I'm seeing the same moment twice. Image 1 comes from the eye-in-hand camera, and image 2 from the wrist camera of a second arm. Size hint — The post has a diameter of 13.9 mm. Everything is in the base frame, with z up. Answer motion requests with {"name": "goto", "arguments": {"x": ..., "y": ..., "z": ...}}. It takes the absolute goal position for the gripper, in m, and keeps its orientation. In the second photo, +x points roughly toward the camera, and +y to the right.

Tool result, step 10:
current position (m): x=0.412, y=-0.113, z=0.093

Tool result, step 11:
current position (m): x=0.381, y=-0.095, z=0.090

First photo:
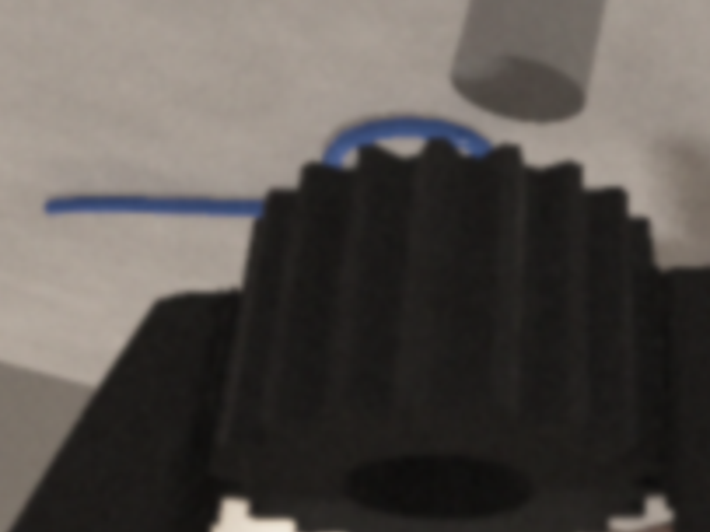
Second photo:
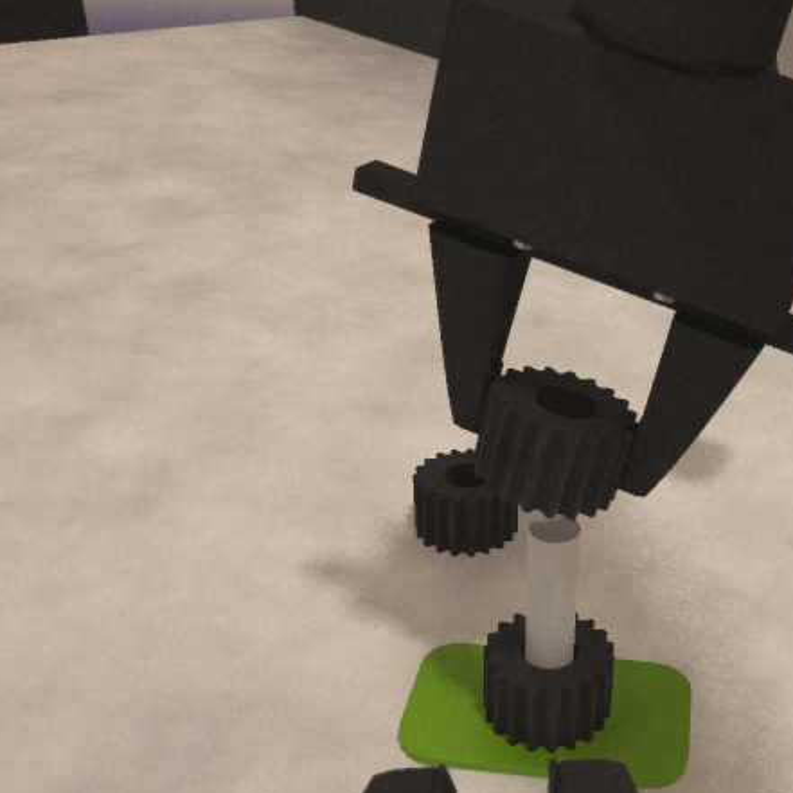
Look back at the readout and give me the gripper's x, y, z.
x=0.381, y=-0.095, z=0.090
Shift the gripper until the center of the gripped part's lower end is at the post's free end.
{"name": "goto", "arguments": {"x": 0.380, "y": -0.092, "z": 0.074}}
